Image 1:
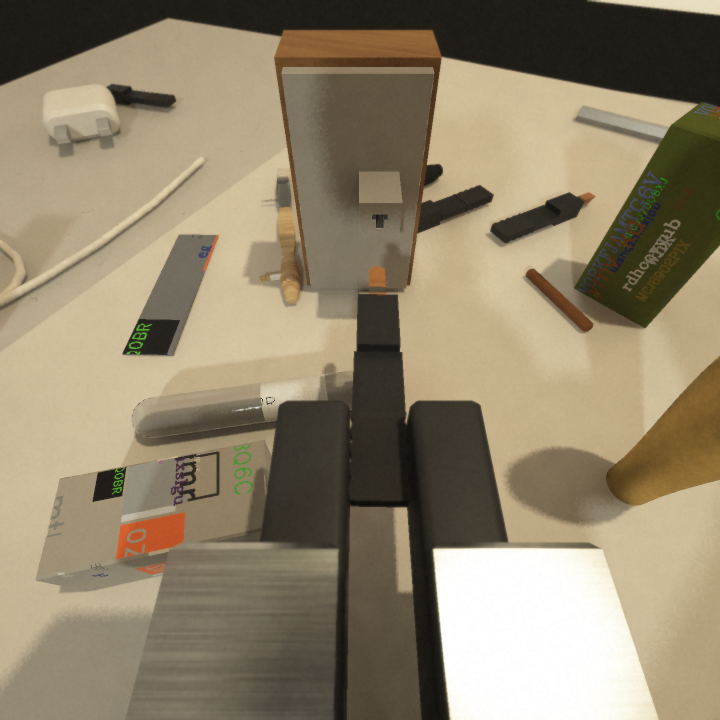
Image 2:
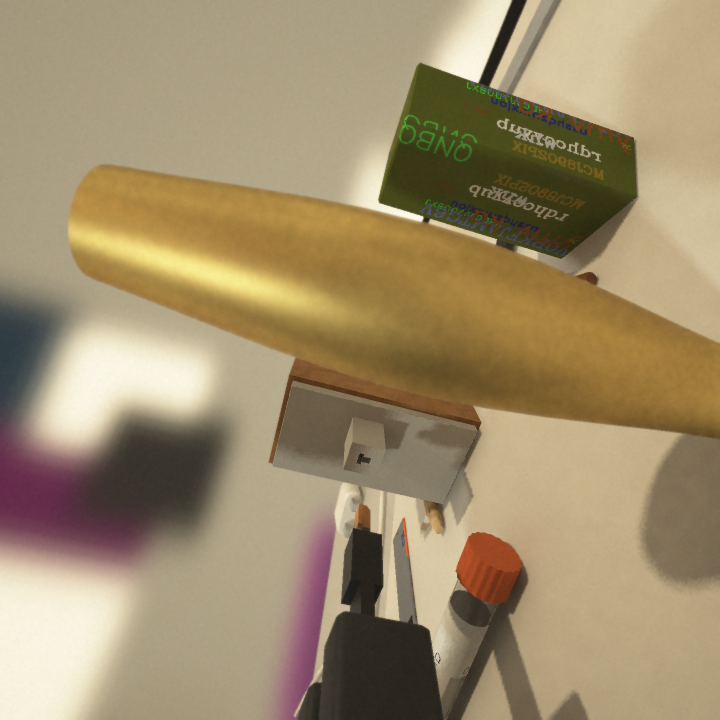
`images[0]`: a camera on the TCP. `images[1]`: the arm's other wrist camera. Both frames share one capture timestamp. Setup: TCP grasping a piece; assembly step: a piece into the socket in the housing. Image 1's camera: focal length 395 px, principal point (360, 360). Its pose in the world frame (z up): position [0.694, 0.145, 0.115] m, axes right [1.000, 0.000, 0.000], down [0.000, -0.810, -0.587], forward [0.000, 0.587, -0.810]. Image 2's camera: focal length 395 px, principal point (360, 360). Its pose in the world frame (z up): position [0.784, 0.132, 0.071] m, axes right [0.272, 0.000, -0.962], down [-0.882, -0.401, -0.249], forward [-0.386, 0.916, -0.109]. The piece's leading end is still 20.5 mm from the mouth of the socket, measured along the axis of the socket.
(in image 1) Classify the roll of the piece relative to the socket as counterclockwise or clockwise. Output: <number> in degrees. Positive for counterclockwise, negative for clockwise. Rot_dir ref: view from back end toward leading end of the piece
0
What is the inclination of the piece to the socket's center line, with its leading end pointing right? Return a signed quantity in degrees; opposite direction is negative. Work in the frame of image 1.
+1
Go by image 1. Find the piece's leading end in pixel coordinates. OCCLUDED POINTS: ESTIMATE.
(376, 269)
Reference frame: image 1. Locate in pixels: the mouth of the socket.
(379, 221)
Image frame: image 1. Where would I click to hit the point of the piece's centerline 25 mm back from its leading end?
(377, 343)
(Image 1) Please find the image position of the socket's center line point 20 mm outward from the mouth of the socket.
(382, 268)
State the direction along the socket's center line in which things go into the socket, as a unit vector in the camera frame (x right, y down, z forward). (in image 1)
[0.00, -0.81, 0.59]
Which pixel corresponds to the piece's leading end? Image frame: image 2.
(363, 505)
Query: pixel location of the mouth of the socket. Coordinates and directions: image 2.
(364, 459)
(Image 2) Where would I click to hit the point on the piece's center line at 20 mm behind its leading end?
(362, 563)
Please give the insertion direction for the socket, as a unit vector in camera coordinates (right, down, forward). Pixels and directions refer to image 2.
[0.00, -0.40, 0.92]
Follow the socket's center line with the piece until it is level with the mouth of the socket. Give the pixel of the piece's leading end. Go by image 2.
(363, 463)
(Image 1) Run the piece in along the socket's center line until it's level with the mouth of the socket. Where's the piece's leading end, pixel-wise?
(375, 221)
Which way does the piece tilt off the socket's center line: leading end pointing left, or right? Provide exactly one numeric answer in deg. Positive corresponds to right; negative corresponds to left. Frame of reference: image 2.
+1
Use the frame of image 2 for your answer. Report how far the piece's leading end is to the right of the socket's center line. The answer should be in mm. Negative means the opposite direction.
-0.5
